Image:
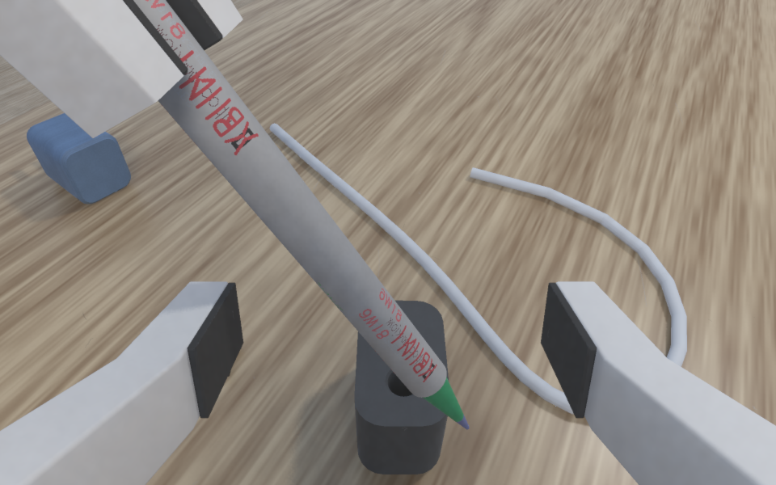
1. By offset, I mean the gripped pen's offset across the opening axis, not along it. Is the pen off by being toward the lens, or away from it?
Toward the lens, 25.0 mm.

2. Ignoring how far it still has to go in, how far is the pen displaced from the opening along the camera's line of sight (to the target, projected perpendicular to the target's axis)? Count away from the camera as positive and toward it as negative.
-25.0 mm

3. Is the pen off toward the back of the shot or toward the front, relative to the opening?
Toward the front

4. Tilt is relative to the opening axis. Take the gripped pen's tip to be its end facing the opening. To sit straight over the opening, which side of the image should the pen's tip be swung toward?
Left

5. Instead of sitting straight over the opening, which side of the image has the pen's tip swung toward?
Right

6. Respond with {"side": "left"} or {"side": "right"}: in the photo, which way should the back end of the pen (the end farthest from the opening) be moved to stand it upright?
{"side": "right"}

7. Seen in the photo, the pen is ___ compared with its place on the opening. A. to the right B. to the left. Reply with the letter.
A
